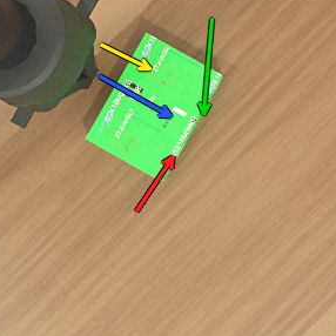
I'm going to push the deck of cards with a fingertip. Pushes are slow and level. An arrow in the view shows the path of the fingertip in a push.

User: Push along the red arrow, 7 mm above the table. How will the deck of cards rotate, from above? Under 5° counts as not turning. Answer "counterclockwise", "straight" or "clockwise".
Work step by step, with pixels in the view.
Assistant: The push goes from (137, 210) to (172, 157).
In the view, it goes mostly up.
The center of mass is at (155, 107).
The push's line passes right of the center of mass.
Pushing up, right of the center of mass, turns it counterclockwise.
Answer: counterclockwise
